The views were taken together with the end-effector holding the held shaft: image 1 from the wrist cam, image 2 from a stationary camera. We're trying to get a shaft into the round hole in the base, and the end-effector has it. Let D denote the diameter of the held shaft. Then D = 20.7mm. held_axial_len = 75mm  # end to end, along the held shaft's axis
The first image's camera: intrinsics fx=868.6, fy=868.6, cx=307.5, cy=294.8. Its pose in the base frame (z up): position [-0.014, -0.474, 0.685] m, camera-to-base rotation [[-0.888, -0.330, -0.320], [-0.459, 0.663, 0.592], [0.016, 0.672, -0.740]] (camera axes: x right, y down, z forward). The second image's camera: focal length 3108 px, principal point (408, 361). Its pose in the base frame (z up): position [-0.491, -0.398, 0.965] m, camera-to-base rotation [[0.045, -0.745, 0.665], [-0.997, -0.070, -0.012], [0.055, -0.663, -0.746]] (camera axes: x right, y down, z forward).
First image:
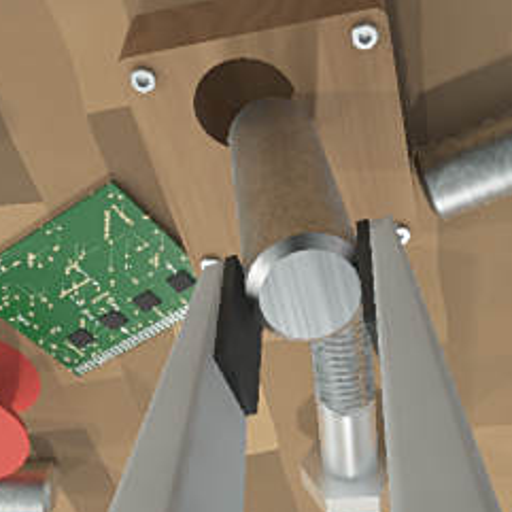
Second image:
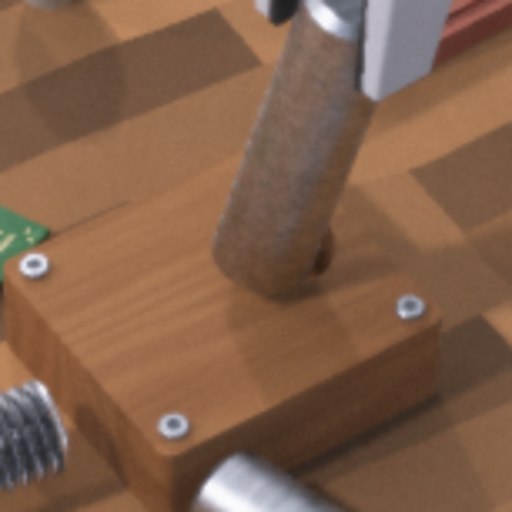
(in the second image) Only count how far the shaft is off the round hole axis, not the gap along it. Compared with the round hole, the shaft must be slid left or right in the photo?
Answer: Right

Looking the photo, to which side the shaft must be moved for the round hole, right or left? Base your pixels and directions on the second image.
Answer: Right

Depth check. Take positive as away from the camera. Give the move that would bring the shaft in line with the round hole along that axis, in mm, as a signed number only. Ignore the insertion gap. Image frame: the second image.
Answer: +8

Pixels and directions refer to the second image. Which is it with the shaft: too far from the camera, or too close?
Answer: Too close to the camera, 8 mm.

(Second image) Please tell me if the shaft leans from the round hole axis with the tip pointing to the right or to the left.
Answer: Left

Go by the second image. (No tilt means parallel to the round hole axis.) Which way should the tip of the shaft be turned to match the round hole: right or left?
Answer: Right
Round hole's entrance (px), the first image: (245, 105)
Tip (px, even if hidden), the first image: (272, 137)
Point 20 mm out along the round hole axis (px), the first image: (242, 153)
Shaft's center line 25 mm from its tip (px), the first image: (281, 177)
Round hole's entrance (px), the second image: (276, 244)
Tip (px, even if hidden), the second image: (258, 262)
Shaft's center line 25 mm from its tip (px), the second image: (290, 179)
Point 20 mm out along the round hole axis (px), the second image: (279, 175)
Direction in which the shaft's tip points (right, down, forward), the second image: [-0.29, 0.63, 0.72]
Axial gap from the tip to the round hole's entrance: 0.3 cm
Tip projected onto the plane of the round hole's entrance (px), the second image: (258, 273)
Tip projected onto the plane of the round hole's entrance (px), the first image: (272, 130)
